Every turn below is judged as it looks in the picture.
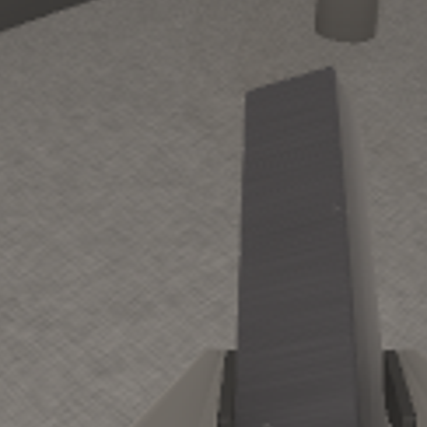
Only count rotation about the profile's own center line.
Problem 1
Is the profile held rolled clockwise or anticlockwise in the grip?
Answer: anticlockwise

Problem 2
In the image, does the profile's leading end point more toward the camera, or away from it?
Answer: away

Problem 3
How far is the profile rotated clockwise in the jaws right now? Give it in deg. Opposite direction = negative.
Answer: -22
